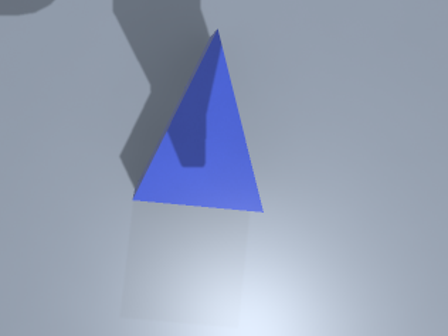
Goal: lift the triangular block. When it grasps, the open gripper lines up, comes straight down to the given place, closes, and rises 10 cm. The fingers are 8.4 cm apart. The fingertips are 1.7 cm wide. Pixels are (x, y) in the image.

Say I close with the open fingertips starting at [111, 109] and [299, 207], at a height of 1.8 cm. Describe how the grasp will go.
It's held firmly, and lifts cleanly.
